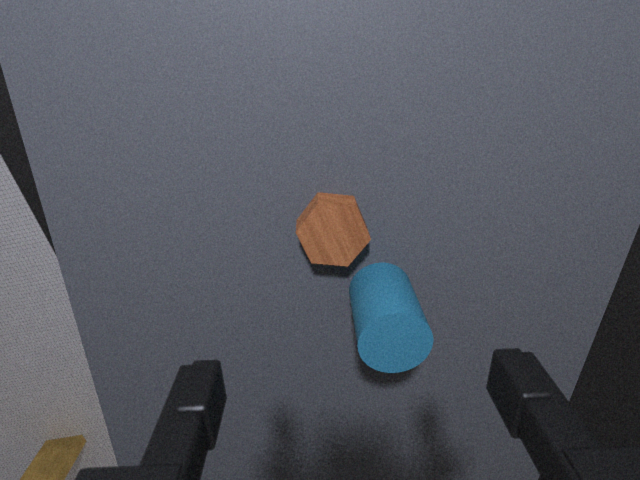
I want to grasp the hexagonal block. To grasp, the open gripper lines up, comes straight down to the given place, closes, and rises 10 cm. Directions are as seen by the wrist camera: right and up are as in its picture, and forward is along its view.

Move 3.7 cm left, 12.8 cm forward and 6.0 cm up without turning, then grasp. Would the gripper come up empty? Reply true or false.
true
